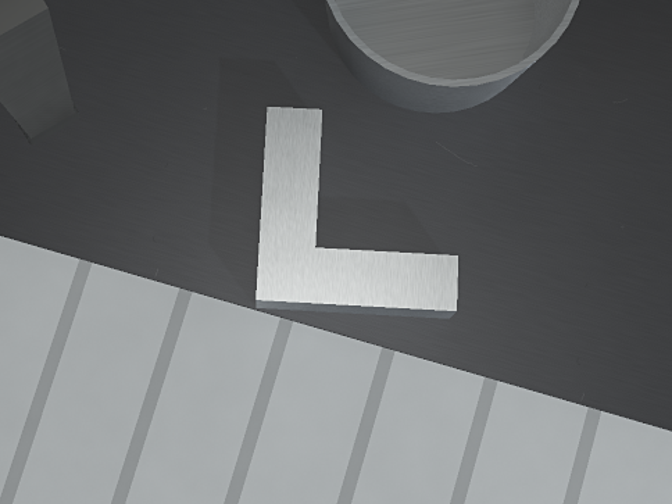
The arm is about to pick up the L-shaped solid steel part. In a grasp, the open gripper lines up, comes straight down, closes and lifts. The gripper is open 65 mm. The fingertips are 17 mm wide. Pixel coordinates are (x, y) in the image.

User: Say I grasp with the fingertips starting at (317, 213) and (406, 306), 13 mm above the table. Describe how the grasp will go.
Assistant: A finger hits the L-shaped solid steel part on the way in.
